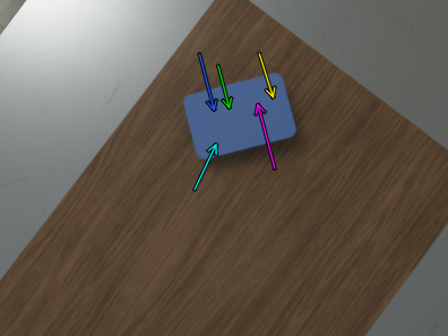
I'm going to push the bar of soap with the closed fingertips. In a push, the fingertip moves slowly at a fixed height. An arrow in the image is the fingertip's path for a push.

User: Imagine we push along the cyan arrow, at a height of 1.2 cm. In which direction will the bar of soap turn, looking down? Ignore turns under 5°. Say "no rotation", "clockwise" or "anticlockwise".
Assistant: clockwise
